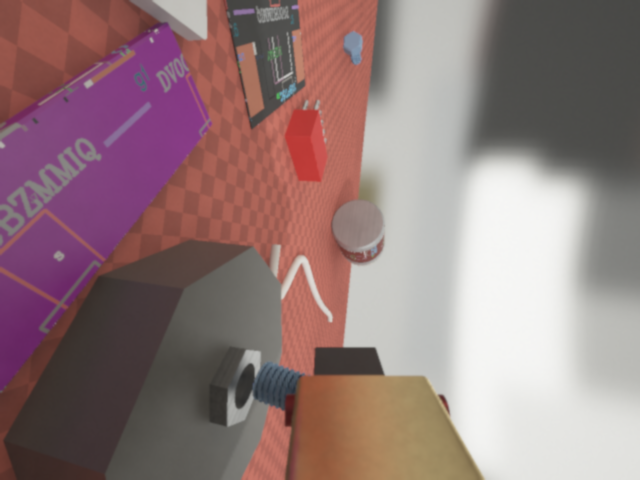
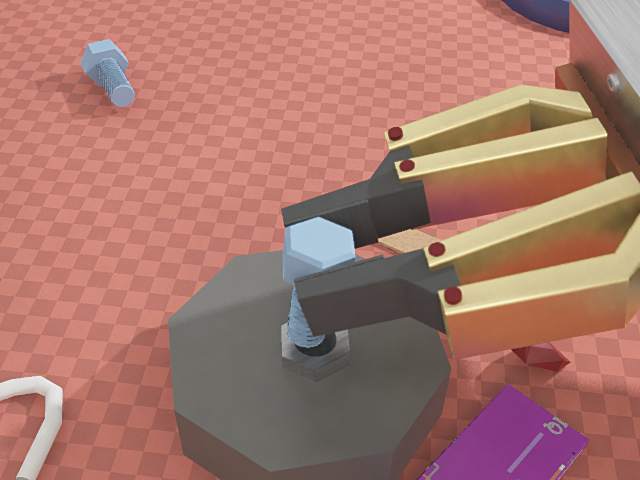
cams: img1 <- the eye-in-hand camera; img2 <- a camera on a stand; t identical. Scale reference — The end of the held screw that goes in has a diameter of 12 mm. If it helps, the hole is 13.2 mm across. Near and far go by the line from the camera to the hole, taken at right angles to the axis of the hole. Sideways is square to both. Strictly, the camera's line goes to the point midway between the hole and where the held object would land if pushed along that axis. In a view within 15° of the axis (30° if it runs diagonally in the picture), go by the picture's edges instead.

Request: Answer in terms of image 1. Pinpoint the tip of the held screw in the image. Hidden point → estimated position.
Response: [261, 379]
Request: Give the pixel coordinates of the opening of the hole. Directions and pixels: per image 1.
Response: [245, 385]
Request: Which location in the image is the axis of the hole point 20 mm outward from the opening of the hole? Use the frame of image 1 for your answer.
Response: [307, 399]
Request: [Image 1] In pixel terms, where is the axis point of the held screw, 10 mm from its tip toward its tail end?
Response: [290, 390]
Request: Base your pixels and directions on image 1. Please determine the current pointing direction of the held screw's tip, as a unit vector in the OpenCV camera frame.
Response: [-0.93, -0.17, 0.32]
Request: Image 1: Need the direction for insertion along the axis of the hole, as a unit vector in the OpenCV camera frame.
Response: [-0.97, -0.09, 0.23]
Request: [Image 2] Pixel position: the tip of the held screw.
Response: [305, 333]
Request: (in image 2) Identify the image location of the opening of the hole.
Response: [315, 339]
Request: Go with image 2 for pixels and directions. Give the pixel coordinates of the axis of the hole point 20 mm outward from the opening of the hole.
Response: [315, 296]
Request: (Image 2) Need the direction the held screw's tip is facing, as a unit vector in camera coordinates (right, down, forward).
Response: [-0.12, 0.75, 0.65]
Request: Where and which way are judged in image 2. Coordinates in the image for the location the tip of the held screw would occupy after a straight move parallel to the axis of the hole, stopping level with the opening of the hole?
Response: [305, 342]
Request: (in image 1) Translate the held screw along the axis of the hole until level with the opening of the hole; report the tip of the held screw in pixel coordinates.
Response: [250, 377]
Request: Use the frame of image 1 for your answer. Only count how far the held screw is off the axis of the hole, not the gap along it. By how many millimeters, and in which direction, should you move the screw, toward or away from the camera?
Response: 1.8 mm toward the camera
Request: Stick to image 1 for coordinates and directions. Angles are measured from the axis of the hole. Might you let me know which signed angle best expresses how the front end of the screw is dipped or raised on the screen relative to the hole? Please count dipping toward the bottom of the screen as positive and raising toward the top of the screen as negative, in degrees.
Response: -6.5°
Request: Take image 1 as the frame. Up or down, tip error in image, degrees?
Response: Up 6.5°
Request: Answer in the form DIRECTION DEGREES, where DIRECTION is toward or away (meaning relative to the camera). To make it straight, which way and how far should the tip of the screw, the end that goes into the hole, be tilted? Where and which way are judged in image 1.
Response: toward 3.1
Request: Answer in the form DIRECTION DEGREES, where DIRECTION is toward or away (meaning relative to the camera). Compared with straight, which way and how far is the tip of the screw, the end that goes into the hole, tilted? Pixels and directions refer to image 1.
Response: away 3.1
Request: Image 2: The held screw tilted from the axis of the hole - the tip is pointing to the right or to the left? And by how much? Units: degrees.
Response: 6.2° left
